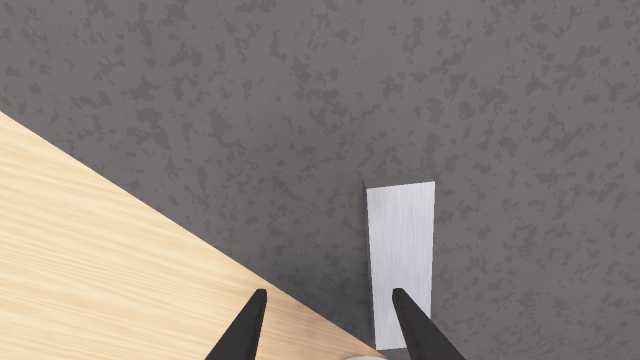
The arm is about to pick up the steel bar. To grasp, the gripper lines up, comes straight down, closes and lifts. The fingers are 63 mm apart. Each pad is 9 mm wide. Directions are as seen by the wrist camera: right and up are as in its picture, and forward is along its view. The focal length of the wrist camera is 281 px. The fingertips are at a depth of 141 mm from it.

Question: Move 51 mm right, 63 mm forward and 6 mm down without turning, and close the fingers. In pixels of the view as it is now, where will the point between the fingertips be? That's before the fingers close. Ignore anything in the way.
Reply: (397, 266)

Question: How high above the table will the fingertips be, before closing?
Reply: 7 mm

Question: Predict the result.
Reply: It's held firmly, and lifts cleanly.

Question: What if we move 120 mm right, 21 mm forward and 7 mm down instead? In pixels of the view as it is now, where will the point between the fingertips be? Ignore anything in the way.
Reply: (536, 290)

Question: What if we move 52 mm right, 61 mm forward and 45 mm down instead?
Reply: (399, 322)
